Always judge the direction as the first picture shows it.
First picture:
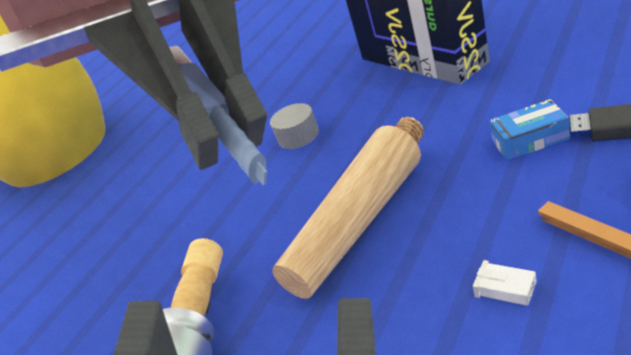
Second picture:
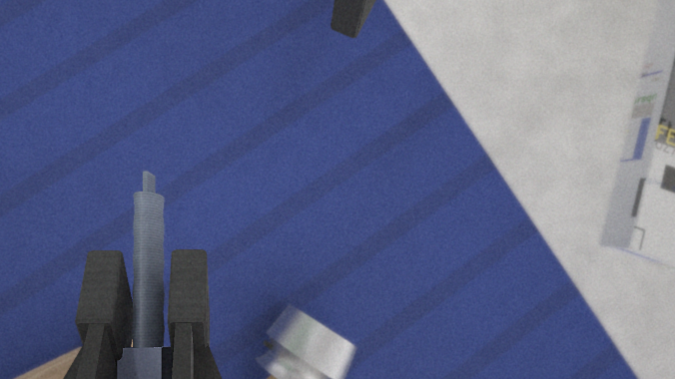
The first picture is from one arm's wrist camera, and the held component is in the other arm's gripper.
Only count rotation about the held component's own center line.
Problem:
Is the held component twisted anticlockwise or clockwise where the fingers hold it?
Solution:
clockwise
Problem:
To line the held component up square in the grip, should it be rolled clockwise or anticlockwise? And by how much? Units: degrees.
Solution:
anticlockwise, 14°
